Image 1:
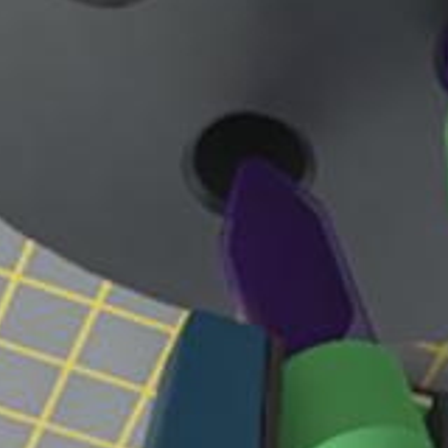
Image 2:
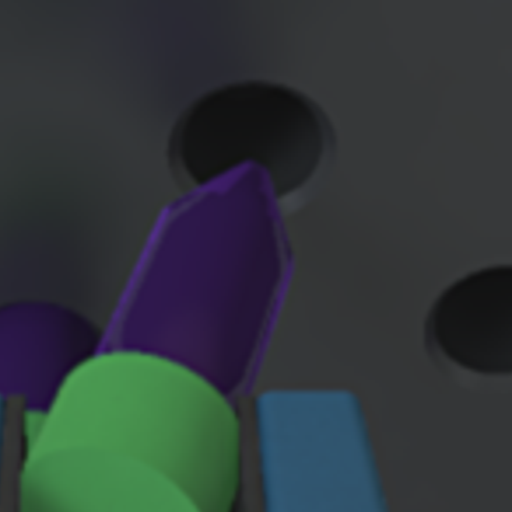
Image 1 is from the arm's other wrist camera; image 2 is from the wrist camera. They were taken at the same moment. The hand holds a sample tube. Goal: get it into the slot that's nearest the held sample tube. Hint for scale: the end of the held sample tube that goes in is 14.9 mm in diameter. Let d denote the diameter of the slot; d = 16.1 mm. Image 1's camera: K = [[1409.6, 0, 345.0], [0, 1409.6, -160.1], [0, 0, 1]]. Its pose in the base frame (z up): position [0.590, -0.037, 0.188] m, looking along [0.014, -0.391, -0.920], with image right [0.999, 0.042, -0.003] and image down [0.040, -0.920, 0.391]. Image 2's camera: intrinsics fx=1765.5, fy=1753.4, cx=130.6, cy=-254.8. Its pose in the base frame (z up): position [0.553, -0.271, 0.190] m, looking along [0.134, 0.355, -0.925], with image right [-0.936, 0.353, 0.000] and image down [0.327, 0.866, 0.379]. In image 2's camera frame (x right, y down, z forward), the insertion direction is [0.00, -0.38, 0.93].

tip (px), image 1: [252, 166]
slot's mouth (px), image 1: [248, 166]
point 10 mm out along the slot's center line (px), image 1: [243, 212]
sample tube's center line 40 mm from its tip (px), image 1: [329, 398]
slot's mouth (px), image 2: [252, 152]
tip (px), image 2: [253, 176]
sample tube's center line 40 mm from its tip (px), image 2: [149, 433]
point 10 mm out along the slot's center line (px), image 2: [258, 207]
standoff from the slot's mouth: 2.1 mm
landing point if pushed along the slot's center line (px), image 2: [252, 164]
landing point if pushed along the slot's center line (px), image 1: [252, 157]
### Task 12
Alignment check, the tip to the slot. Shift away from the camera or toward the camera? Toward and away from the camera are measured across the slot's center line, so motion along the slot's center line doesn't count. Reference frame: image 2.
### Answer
toward
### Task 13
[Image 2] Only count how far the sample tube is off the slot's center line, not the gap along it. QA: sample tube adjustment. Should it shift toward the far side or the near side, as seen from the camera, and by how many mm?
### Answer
Near side, 1.7 mm
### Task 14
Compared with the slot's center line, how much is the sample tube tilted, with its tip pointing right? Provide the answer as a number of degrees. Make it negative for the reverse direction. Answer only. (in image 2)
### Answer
+17
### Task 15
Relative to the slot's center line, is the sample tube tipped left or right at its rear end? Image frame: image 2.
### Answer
left
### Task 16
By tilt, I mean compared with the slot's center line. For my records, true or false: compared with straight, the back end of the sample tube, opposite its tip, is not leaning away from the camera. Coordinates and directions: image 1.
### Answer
False
